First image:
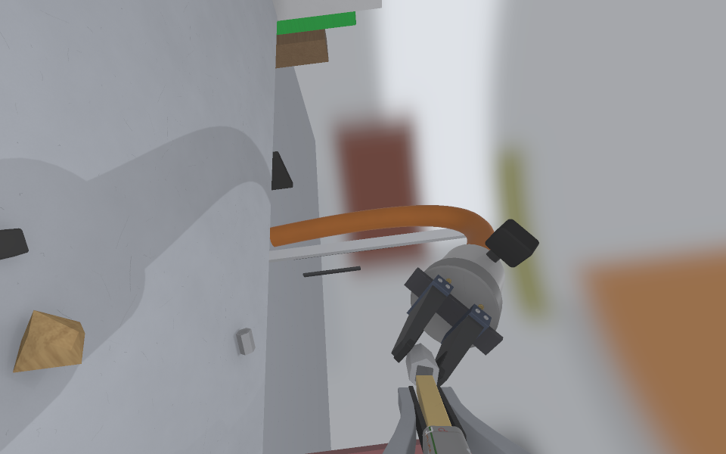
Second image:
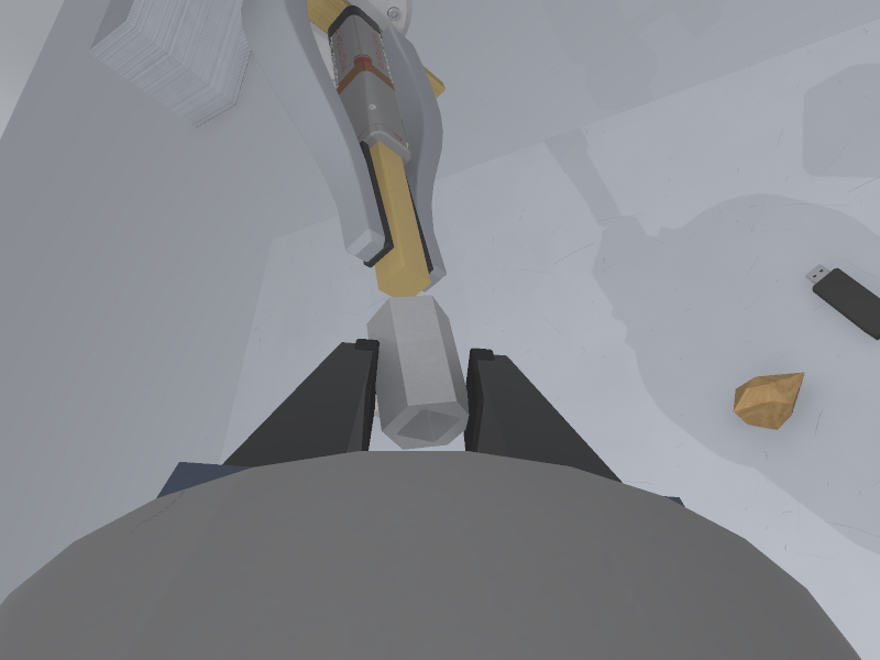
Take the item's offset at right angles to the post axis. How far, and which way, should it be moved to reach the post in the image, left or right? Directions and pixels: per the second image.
0.8 mm right
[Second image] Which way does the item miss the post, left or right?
left
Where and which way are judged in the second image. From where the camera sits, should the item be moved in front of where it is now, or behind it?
behind
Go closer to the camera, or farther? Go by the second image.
Farther.
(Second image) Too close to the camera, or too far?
Too close.
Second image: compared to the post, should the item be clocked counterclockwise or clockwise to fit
clockwise
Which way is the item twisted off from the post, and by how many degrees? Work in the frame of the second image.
Counterclockwise, 10°
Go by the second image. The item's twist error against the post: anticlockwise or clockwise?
The twist error is anticlockwise.
